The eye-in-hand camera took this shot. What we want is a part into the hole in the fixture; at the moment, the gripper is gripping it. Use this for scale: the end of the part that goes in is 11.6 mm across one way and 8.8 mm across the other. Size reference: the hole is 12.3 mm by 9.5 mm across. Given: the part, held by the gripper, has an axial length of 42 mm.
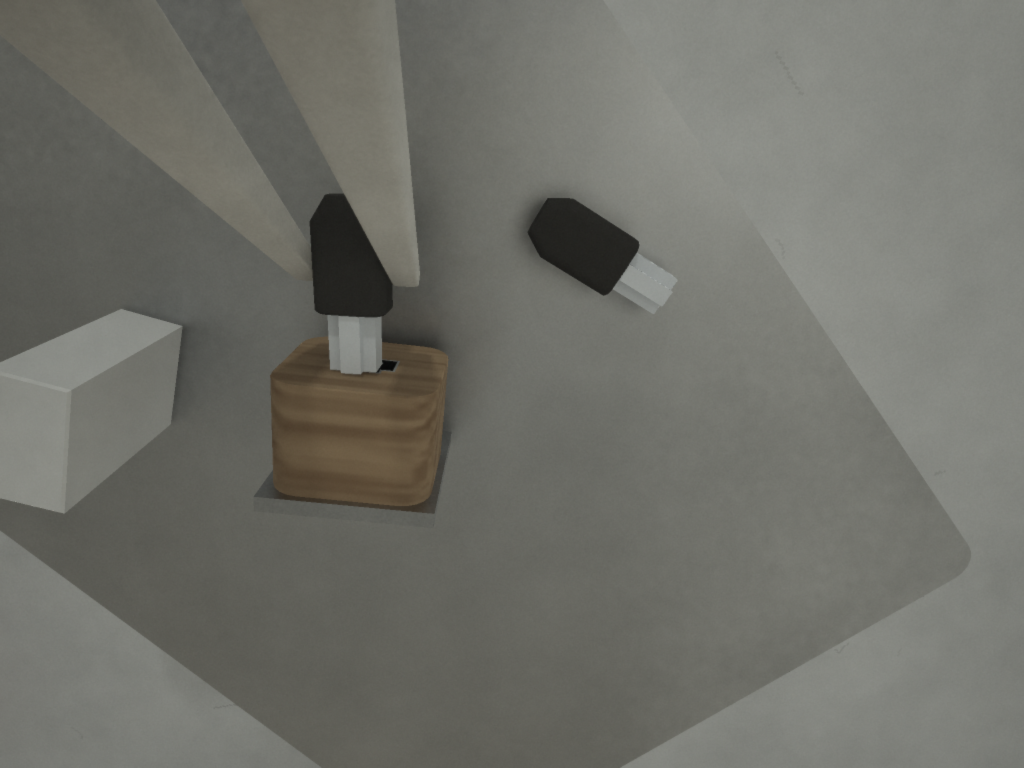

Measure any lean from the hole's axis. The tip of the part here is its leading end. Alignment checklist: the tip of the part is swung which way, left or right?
right
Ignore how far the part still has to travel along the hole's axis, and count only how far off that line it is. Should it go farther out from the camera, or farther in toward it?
Farther out from the camera, 4.5 mm.
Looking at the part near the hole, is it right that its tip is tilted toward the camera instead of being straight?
Yes
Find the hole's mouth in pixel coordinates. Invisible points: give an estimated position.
(372, 363)
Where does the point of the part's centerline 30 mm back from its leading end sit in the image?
(352, 249)
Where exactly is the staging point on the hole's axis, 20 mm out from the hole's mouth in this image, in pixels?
(374, 290)
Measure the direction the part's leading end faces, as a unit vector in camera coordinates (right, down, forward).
[-0.06, 0.94, 0.34]
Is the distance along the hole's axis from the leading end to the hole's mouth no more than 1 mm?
Yes
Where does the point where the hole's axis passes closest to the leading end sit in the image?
(372, 361)
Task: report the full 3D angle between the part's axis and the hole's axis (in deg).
4 deg
